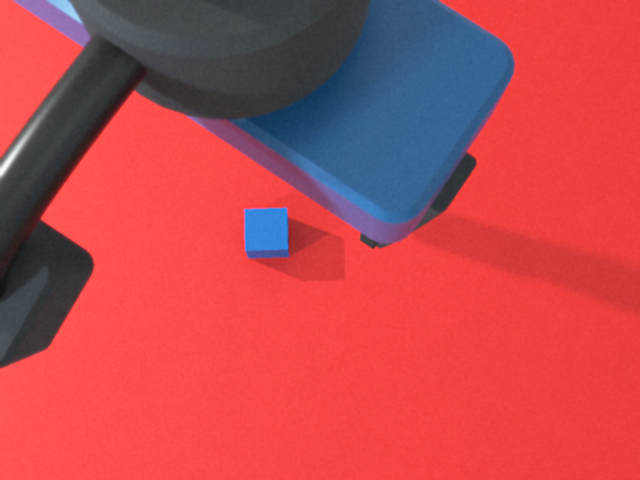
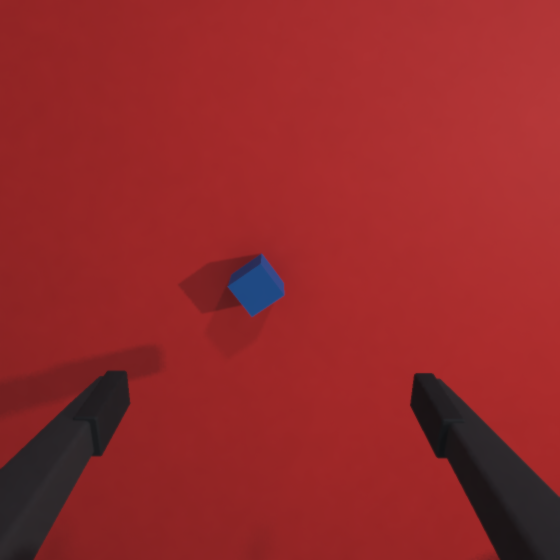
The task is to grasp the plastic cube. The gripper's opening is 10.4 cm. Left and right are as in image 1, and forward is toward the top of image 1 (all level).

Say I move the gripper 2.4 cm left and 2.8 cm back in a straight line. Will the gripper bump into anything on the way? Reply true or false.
false
